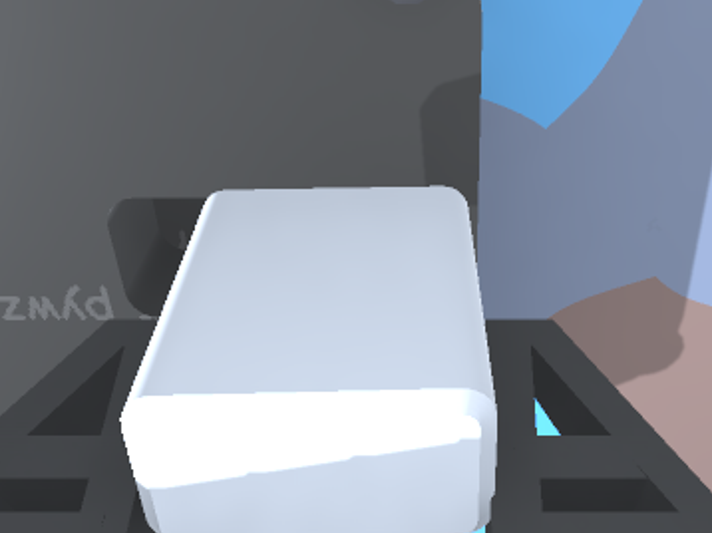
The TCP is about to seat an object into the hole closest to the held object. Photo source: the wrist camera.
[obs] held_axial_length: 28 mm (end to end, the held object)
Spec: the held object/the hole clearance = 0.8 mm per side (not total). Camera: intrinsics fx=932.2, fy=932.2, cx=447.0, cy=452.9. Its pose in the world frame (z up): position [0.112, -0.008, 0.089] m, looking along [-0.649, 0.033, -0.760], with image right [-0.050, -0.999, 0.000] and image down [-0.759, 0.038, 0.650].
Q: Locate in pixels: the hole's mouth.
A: (235, 260)

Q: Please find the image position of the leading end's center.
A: (340, 247)

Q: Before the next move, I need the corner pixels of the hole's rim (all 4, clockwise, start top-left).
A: (100, 198), (349, 198), (358, 317), (131, 317)

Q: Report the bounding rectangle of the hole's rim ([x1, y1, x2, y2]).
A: [100, 198, 358, 317]

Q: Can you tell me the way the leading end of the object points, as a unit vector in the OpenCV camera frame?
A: [-0.04, -0.62, 0.78]

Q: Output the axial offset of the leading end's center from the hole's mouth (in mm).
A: 9.3

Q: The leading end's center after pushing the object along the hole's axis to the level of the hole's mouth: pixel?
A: (349, 194)

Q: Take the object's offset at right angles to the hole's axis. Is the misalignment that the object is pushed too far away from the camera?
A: No

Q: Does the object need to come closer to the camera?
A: No.

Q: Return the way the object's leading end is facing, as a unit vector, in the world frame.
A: [-0.04, 0.04, -1.00]

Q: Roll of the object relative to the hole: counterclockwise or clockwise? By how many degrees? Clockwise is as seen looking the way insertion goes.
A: 0°

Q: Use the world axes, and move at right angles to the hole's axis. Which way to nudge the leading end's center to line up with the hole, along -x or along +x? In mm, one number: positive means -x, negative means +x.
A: 5.7

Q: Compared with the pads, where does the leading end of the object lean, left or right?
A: Left

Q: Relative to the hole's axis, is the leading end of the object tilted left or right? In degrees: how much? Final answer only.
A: 2° left

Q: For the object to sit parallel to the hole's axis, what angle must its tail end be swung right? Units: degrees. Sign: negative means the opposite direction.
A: -2

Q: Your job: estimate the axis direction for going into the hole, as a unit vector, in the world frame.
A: [0.00, 0.00, -1.00]

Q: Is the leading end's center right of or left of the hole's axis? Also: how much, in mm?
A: 7.8 mm right

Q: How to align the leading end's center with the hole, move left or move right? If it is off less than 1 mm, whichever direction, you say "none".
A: Left

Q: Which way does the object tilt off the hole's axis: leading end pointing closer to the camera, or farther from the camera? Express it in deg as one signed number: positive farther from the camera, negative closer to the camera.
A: 3

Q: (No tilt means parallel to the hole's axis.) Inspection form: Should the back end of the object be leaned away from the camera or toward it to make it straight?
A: The back end should be leaned 3° away from the camera.

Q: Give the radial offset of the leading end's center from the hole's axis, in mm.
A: 12.3
